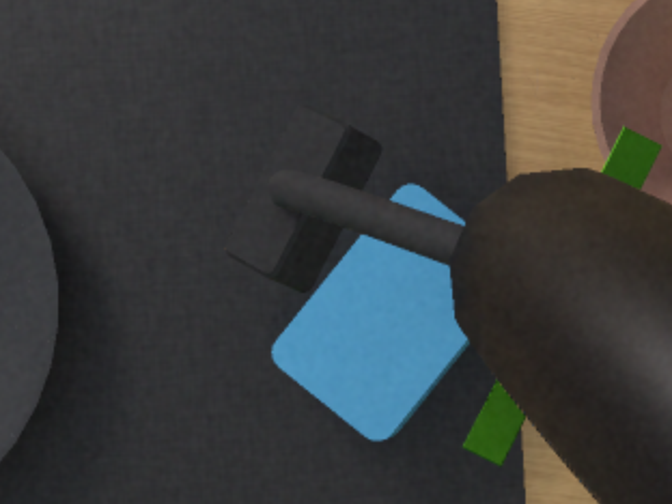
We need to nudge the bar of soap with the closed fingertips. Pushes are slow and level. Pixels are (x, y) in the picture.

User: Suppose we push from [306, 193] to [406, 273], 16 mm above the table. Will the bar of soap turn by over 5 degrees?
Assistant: Yes
